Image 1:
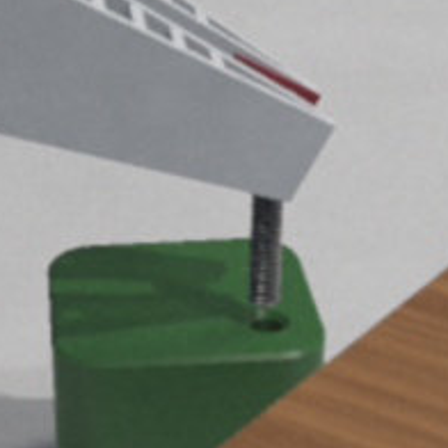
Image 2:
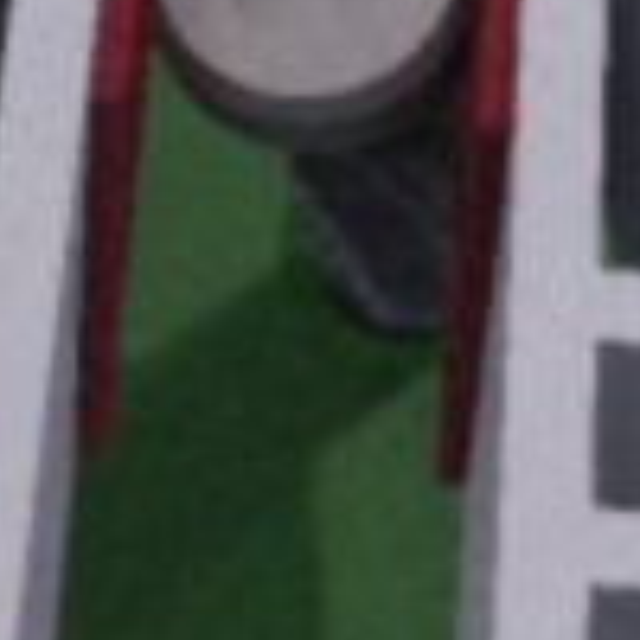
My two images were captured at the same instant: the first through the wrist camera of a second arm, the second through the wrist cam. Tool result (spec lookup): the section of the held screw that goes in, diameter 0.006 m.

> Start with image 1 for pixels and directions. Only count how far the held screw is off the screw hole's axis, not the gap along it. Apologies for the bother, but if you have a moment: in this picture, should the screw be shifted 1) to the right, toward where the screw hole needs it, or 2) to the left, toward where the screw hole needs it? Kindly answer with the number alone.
1
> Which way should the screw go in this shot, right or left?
It should go right.
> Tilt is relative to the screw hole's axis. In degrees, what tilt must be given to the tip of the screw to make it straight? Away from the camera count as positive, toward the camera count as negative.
+6°
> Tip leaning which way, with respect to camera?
Toward the camera.
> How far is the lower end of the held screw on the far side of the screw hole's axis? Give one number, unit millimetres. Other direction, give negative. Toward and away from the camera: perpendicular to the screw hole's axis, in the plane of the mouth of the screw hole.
-0.1
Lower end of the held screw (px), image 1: [263, 301]
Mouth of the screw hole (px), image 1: [266, 321]
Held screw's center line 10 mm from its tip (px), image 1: [265, 249]
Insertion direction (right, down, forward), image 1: [0.03, 0.80, 0.60]
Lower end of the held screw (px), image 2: [413, 243]
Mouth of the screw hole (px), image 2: [410, 244]
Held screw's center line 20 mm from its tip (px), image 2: [362, 101]
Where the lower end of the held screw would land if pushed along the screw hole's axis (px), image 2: [408, 266]
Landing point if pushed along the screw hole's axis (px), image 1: [262, 321]
